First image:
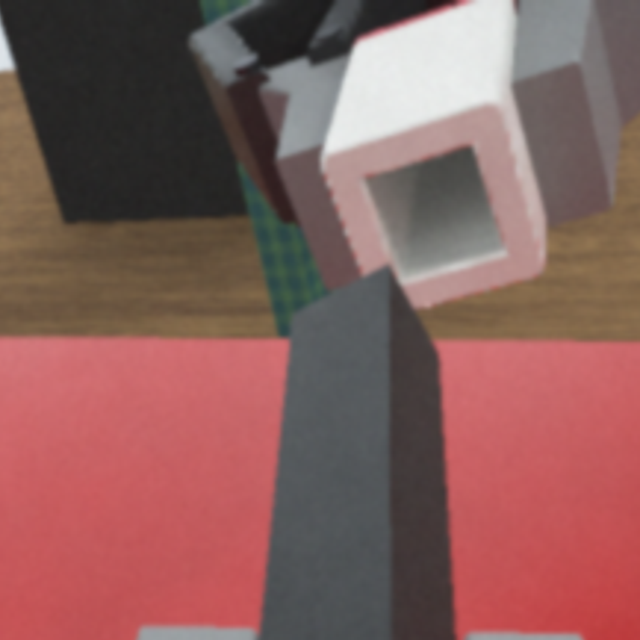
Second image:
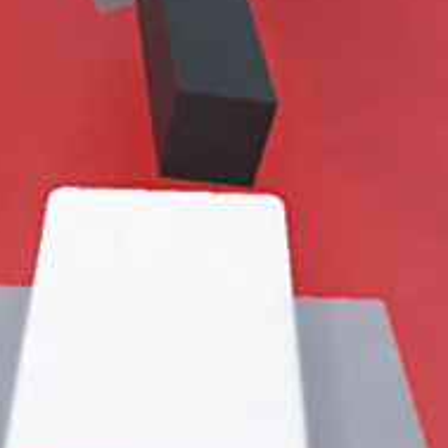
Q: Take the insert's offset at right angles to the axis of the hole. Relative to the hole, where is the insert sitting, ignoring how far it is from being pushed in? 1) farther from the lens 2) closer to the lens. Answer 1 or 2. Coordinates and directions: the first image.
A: 1
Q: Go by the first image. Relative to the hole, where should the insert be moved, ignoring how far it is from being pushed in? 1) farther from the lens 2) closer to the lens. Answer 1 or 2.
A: 2
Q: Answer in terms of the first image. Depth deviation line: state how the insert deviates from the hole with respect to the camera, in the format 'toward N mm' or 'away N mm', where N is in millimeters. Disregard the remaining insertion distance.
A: away 2.4 mm
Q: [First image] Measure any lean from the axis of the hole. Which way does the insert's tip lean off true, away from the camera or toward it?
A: Away
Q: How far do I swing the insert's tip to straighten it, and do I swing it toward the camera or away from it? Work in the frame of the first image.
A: 3.2°, toward the camera
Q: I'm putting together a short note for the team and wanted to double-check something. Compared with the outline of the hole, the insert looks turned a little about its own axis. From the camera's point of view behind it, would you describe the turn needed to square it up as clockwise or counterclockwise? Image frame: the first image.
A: Clockwise
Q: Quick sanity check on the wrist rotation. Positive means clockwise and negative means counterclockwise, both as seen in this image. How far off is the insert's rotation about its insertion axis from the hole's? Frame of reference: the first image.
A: -9.4°
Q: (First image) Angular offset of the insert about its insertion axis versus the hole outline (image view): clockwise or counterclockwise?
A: counterclockwise
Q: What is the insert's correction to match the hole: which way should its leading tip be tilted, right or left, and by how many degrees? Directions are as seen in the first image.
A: Right, 5.1 degrees
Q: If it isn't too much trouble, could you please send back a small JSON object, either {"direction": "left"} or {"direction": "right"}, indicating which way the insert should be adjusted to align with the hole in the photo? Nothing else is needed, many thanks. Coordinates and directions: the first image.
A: {"direction": "right"}
